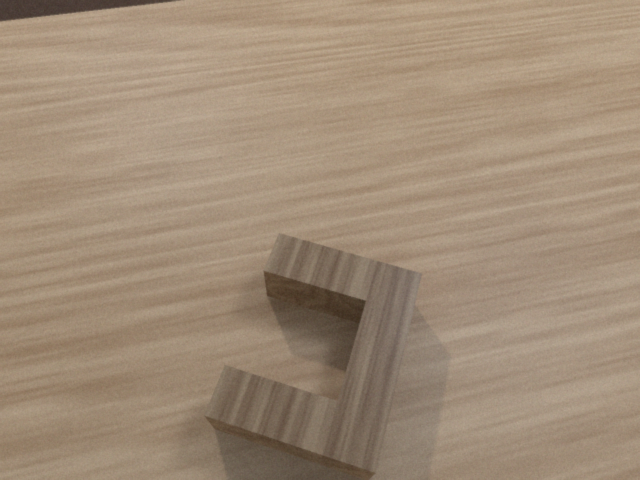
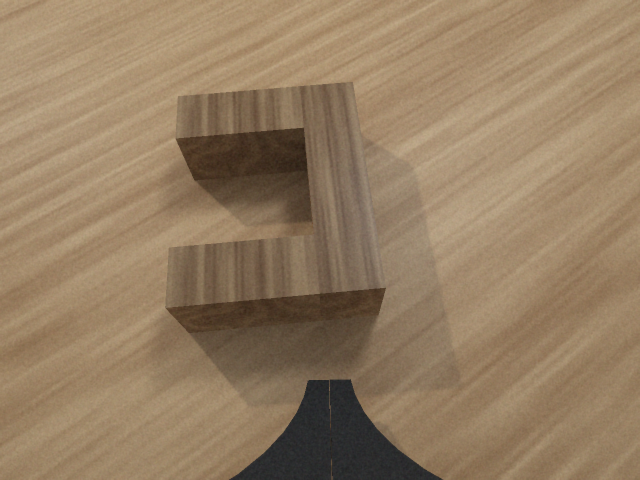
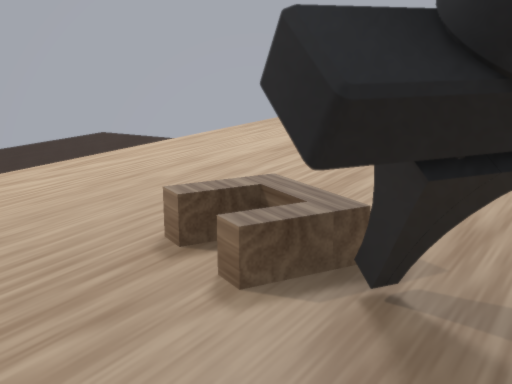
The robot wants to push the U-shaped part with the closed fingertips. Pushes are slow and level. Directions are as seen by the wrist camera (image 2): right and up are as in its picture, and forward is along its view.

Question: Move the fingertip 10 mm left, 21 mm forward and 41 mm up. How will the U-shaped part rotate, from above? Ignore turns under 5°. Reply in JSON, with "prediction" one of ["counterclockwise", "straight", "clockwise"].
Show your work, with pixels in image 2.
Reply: The push goes from (329, 400) to (302, 271).
In image 2, it goes mostly up.
The center of mass is at (290, 200). Projected to the push's height, it's at (291, 208).
The push's line passes through the center of mass.
Pushing up, through the center of mass, slides it with almost no turn.
Answer: {"prediction": "straight"}

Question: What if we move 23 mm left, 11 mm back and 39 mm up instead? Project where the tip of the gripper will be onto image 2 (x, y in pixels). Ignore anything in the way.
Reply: (256, 285)
